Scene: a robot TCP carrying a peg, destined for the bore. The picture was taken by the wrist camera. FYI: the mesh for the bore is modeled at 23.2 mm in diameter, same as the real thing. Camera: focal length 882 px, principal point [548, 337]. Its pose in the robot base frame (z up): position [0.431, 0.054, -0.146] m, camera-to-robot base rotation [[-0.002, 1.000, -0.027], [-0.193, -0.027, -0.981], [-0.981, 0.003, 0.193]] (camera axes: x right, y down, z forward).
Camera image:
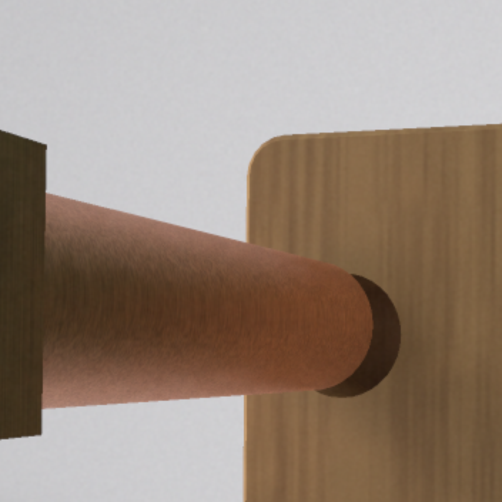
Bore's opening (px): [341, 335]
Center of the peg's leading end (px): [311, 325]
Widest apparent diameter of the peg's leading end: 129 px
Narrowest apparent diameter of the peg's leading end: 119 px
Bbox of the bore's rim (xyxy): [284, 273, 400, 397]
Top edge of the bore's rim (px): [347, 273]
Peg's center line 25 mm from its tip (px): [234, 318]
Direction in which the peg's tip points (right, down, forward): [0.20, 0.03, 0.98]
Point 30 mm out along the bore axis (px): [258, 329]
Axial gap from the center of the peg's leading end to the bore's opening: 8.9 mm
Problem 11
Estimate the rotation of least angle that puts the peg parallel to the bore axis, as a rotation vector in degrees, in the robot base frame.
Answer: [0, 0, 0]
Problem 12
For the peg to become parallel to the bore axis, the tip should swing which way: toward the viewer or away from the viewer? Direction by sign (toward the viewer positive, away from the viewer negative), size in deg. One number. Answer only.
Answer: 0
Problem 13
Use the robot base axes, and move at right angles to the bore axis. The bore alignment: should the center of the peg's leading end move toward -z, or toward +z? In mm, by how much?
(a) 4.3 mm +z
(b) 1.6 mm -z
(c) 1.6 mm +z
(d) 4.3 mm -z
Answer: b
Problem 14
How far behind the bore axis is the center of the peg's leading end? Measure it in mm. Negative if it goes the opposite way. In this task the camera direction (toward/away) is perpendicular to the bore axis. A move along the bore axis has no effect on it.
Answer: +1.7
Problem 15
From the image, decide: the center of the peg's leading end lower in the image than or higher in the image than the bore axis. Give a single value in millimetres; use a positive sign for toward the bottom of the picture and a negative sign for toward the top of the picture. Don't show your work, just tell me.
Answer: -1.3
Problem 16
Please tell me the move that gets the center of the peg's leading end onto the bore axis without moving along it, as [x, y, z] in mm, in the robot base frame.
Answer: [1.5, 0.0, -1.6]
